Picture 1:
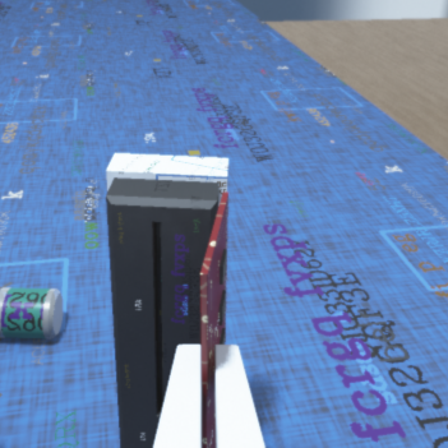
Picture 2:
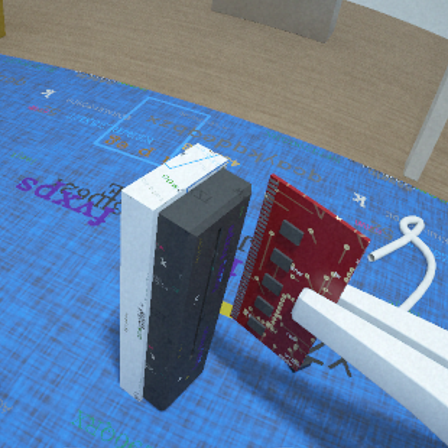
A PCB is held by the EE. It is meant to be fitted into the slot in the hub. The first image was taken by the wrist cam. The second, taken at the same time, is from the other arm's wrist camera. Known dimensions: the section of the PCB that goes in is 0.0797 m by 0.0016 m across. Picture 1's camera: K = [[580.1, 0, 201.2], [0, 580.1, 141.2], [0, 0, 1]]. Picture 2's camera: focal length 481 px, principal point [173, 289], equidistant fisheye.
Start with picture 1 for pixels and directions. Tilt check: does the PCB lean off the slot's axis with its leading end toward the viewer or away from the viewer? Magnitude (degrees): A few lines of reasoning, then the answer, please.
If it were straight, the PCB would be seen about 39° from end-on
It's seen about 40° from end-on
Its tail end leans 40 - 39 = 1° away from the viewer, so its leading end points toward the viewer
Answer: toward, 1°

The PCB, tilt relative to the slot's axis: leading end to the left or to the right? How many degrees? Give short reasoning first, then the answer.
Leading end at [223, 303]
30 mm back along its center line: [209, 375]
If it were straight, that would be at [219, 376]
The difference has a component of 10.4 px to the left
At about 3.74 px/mm, that's 10.4 / 3.74 = 2.8 mm
Its tail end leans asin(2.8 / 30) = 5° that way, so its leading end points to the right
Answer: right, 5°

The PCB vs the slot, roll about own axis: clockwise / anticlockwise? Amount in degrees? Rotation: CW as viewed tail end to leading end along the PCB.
anticlockwise, 1°

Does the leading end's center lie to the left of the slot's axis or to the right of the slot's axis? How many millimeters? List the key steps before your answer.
Leading end at [223, 303], slot at [158, 327]
Gap along the axis ≈ 3.1 mm
Pushed straight in, it lands at [224, 297]
Its miss has a component of 61.1 px to the right
Scale that way ≈ 3.07 px/mm
Offset = 61.1 / 3.07 = 19.9 mm
Answer: right, 19.9 mm

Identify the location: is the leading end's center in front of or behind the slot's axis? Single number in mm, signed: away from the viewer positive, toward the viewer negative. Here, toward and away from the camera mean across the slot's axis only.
-15.8

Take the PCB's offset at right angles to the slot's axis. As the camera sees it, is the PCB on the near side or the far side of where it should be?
the near side
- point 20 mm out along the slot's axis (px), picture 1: [149, 373]
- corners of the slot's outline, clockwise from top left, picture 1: [153, 226], [160, 227], [162, 413], [157, 412]
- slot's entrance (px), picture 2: [204, 303]
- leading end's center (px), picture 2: [248, 255]
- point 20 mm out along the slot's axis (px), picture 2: [245, 333]
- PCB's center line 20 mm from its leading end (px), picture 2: [288, 285]
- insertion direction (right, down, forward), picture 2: [-0.76, -0.54, 0.35]
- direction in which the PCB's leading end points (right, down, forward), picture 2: [-0.70, -0.59, 0.40]
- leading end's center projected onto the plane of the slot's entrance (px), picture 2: [242, 250]

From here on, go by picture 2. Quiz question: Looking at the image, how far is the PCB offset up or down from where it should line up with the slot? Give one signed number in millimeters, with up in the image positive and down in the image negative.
+25.2 mm

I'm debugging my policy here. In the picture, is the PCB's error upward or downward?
Upward
